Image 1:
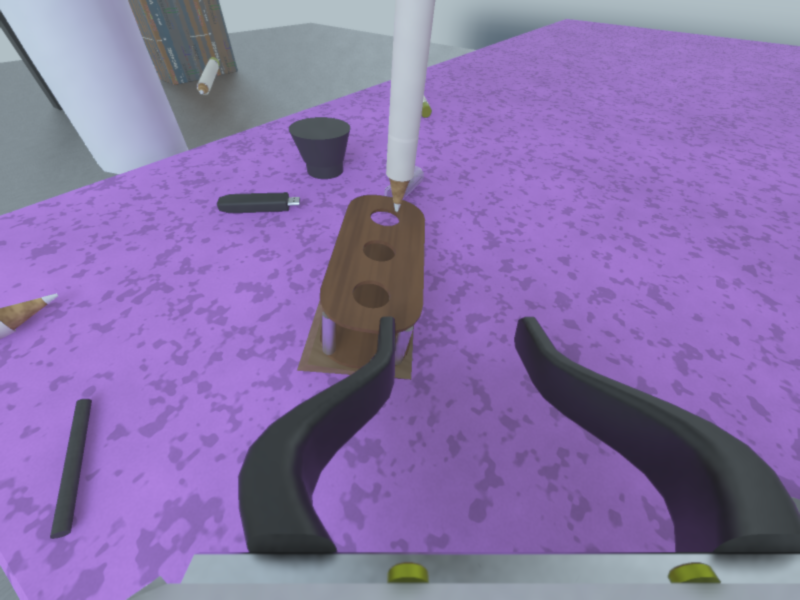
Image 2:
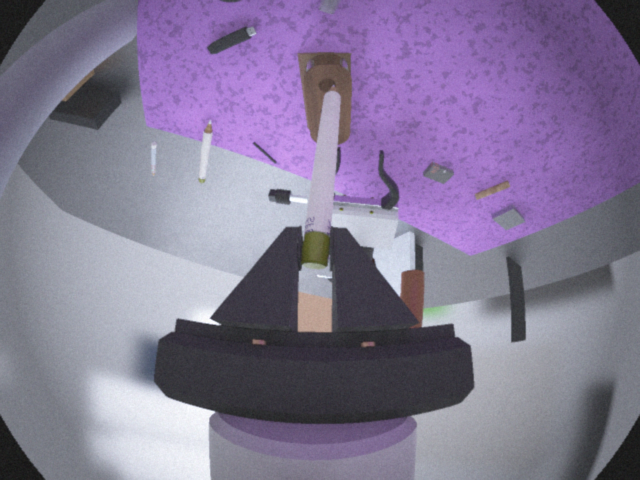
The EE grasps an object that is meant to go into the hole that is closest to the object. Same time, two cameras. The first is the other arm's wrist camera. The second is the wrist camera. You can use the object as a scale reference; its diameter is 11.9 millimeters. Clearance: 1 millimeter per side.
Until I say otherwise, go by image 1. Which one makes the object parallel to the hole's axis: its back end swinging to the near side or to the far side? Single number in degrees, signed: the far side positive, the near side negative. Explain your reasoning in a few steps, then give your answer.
Leading end at (396, 210)
50 mm back along its center line: (407, 90)
If it were straight, that would be at (419, 90)
The difference has a component of 2.0 px to the near side
At about 0.8 px/mm, that's 2.0 / 0.8 = 2.5 mm
Its back end leans asin(2.5 / 50) = 3° that way, so its leading end points to the far side
Final answer: 3
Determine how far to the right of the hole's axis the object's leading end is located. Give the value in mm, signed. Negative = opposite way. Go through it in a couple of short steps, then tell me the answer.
Leading end at (396, 210), hole at (385, 216)
Gap along the axis ≈ 3.5 mm
Pushed straight in, it lands at (395, 216)
Its miss has a component of 10.2 px right
Scale that way ≈ 2.1 px/mm
Offset = 10.2 / 2.1 = 4.9 mm
Final answer: 4.9
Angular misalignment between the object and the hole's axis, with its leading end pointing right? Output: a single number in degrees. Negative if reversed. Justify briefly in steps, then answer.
Leading end at (396, 210)
50 mm back along its center line: (407, 90)
If it were straight, that would be at (419, 90)
The difference has a component of 11.8 px left
At about 2.81 px/mm, that's 11.8 / 2.81 = 4.2 mm
Its back end leans asin(4.2 / 50) = 5° that way, so its leading end points right
Final answer: 5
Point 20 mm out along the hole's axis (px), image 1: (391, 177)
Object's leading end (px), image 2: (333, 85)
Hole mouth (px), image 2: (327, 85)
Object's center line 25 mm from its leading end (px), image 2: (331, 102)
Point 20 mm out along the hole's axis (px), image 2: (327, 97)
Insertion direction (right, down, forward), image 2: [0.01, -0.91, 0.41]
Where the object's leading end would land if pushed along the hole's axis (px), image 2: (333, 83)
